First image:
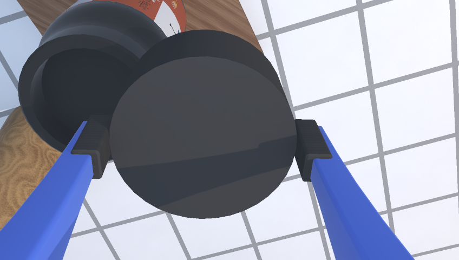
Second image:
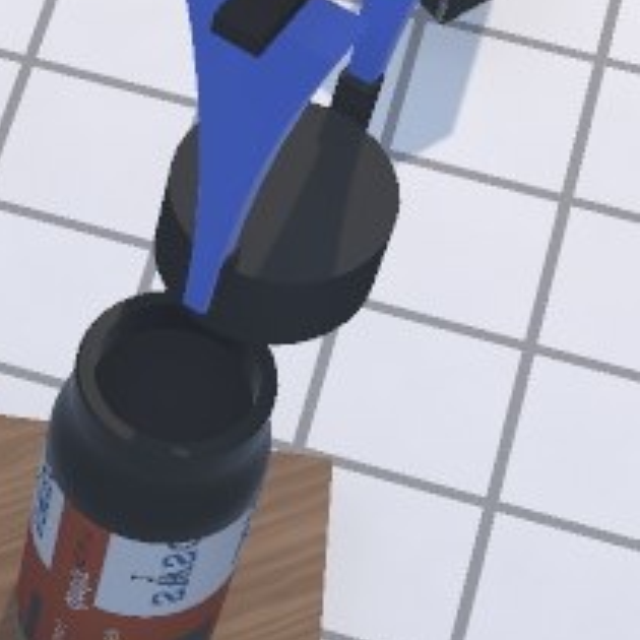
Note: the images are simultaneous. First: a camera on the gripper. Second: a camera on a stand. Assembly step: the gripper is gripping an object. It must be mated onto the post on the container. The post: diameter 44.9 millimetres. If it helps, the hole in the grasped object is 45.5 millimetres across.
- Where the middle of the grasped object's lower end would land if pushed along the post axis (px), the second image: [262, 260]
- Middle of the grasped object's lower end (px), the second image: [264, 253]
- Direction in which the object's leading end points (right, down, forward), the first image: [-0.04, -0.48, 0.88]
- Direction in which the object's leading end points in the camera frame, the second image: [0.02, 0.46, 0.89]

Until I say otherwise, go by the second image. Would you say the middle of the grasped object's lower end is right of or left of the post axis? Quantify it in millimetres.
12 mm right

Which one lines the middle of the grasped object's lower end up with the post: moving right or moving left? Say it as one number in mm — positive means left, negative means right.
12
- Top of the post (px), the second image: [176, 371]
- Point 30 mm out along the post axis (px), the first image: [61, 152]
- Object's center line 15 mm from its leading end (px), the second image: [276, 213]

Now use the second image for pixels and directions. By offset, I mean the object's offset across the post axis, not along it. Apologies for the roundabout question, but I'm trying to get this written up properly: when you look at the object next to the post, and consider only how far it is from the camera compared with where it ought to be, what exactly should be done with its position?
Move it closer to the camera

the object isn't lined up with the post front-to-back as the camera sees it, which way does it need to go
forward, toward the camera
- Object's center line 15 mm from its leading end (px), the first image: [204, 129]
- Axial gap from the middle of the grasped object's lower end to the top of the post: 3 mm
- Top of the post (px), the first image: [89, 103]
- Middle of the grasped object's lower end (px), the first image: [204, 107]
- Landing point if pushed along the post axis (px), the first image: [204, 103]
